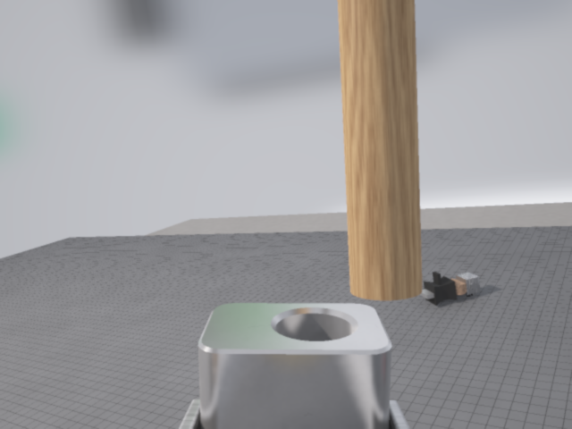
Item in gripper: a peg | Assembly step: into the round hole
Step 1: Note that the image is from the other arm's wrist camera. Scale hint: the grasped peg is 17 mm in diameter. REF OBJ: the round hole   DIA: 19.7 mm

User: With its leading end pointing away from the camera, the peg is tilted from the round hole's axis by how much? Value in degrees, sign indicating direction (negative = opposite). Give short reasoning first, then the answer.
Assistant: If it were straight, the peg would be seen about 72° from end-on
It's seen about 74° from end-on
Its rear end leans 74 - 72 = 2° away from the camera, so its leading end points towards the camera
=> -2
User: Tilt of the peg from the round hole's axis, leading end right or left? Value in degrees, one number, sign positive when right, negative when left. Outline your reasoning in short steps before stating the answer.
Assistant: Leading end at [385, 290]
50 mm back along its center line: [378, 76]
If it were straight, that would be at [393, 74]
The difference has a component of 14.4 px left
At about 4.53 px/mm, that's 14.4 / 4.53 = 3.2 mm
Its rear end leans asin(3.2 / 50) = 4° that way, so its leading end points right
=> 4
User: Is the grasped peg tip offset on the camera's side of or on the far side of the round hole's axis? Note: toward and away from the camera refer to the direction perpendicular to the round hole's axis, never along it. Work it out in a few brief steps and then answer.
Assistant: Leading end at [385, 290], round hole at [314, 323]
Gap along the axis ≈ 10.6 mm
Pushed straight in, it lands at [384, 331]
Its miss has a component of 5.4 px towards the camera
Scale that way ≈ 1.58 px/mm
Offset = 5.4 / 1.58 = 3.4 mm
=> Camera's side
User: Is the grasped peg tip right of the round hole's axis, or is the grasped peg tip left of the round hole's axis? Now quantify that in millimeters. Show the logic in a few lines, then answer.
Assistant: Leading end at [385, 290], round hole at [314, 323]
Gap along the axis ≈ 10.6 mm
Pushed straight in, it lands at [384, 331]
Its miss has a component of 70.4 px right
Scale that way ≈ 4.06 px/mm
Offset = 70.4 / 4.06 = 17.3 mm
=> 17.3 mm right
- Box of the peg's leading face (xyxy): [350, 281, 422, 300]
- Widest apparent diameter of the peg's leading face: 72 px
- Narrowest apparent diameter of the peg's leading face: 19 px
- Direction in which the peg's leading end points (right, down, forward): [0.06, 0.99, 0.12]
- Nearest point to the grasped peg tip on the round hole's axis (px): [314, 283]
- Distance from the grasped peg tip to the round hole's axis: 17.7 mm
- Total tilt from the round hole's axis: 5 deg
